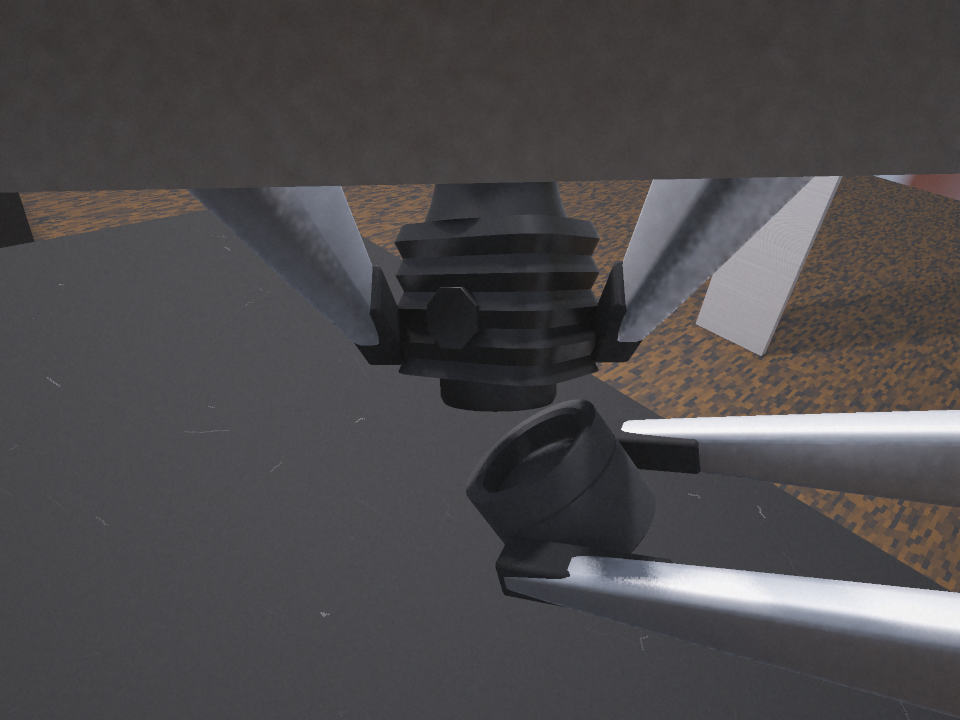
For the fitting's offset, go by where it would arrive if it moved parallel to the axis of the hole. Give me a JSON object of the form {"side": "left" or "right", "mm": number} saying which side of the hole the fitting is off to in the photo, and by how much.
{"side": "right", "mm": 0.8}
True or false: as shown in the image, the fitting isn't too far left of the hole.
True
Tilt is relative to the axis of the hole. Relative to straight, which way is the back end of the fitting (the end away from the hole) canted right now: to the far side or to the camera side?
Far side
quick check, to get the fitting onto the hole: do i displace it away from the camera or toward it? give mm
away from the camera, 2.0 mm
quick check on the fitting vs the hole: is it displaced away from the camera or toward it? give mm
toward the camera, 2.0 mm
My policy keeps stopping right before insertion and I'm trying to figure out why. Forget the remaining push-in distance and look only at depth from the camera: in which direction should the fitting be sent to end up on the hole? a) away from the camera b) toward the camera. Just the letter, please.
a
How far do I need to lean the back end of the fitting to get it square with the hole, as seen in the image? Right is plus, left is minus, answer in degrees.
-35.0°
